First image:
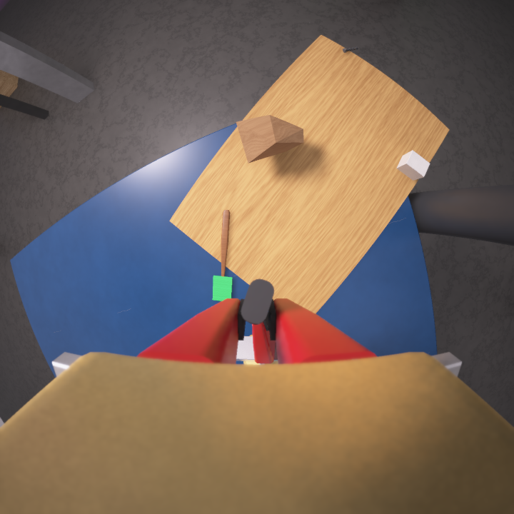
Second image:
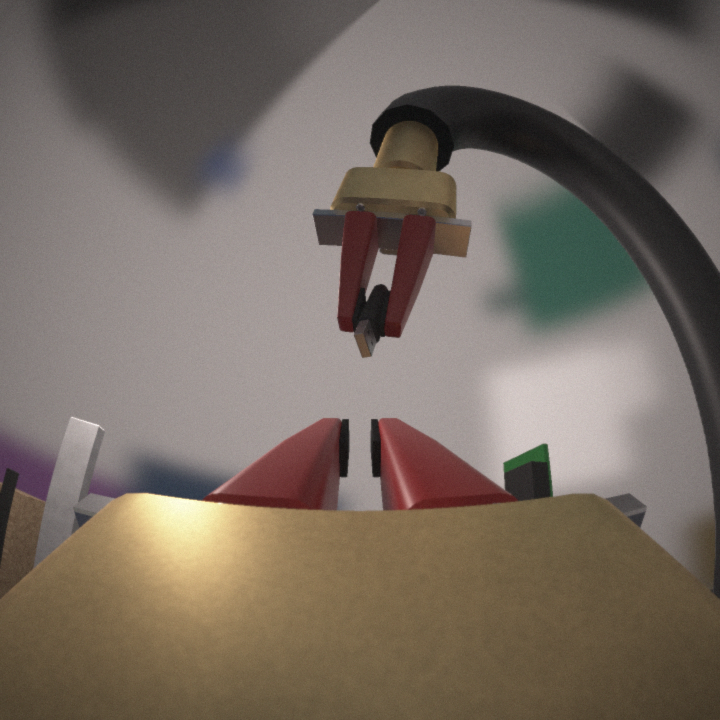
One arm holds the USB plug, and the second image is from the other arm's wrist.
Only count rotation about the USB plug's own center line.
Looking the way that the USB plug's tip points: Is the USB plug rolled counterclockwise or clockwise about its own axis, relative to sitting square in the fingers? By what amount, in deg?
clockwise, 18.5°
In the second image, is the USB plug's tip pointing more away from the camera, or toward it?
toward
